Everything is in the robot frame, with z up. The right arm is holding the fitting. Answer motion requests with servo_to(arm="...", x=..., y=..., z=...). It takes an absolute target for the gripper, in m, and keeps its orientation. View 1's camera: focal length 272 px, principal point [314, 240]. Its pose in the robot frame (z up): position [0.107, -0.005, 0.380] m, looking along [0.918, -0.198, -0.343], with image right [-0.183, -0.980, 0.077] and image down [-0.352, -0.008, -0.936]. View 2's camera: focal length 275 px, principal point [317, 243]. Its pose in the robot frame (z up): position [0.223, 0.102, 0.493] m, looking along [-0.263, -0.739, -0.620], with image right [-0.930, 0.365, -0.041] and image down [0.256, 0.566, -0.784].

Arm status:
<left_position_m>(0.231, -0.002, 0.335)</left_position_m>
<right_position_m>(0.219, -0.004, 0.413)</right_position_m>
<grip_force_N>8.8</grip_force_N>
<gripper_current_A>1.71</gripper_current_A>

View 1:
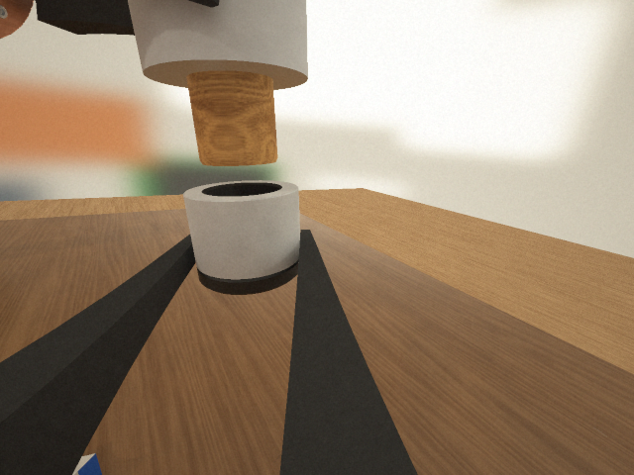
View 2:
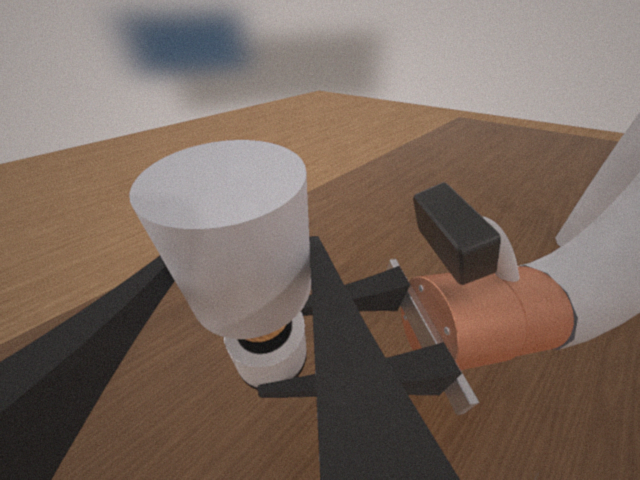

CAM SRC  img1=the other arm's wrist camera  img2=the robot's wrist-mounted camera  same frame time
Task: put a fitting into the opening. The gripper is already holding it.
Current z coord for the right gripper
0.413
